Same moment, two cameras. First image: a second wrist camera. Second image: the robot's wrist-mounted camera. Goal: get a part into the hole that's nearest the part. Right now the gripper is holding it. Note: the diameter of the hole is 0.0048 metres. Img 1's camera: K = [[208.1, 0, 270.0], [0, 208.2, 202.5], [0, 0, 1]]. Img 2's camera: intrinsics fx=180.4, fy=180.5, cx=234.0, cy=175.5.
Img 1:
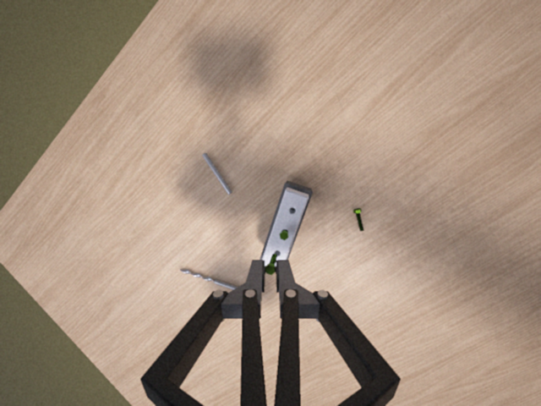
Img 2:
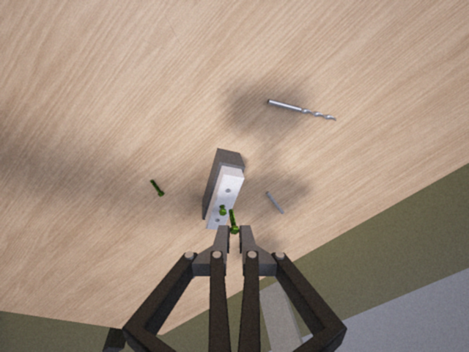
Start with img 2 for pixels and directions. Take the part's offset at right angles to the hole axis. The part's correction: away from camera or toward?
Toward the camera.
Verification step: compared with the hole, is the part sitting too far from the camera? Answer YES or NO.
YES
